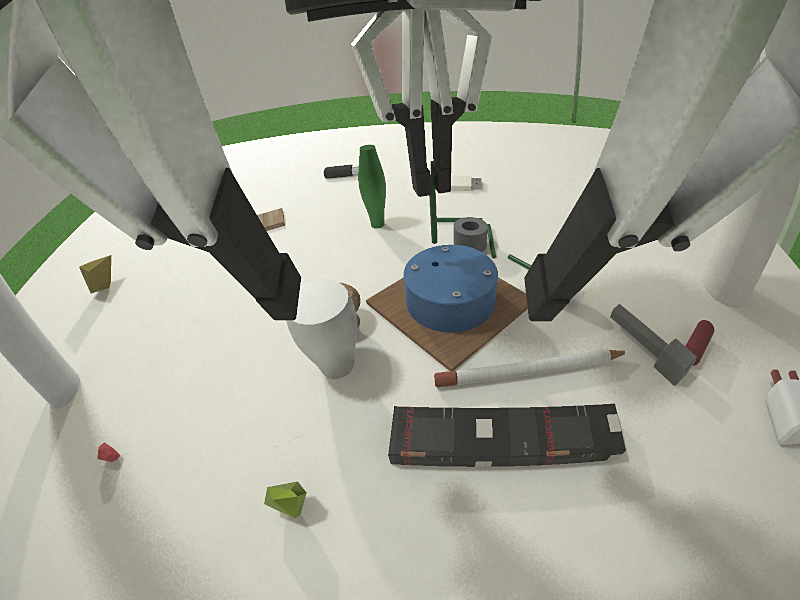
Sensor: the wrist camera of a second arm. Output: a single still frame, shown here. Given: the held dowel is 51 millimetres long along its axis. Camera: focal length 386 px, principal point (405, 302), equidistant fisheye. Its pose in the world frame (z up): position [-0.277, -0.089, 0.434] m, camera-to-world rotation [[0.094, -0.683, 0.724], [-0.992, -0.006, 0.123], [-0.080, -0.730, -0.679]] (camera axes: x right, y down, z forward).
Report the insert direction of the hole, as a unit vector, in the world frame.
[0.00, 0.00, -1.00]

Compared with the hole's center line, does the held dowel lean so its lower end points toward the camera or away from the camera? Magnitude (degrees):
0°

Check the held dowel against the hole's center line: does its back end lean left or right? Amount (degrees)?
0°

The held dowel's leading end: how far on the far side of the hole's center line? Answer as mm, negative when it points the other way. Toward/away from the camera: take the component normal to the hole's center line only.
1.3

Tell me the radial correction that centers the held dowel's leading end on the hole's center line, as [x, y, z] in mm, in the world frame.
[-1.3, -0.1, 0.0]

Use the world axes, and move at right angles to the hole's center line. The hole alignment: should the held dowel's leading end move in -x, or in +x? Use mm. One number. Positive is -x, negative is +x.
1.3

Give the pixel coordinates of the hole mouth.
(435, 264)

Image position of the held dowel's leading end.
(434, 242)

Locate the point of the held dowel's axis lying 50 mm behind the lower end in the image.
(431, 177)

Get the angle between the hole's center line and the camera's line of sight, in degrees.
53°

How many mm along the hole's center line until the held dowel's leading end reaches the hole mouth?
18.2 mm

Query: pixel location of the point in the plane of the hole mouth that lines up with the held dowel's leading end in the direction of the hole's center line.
(435, 262)
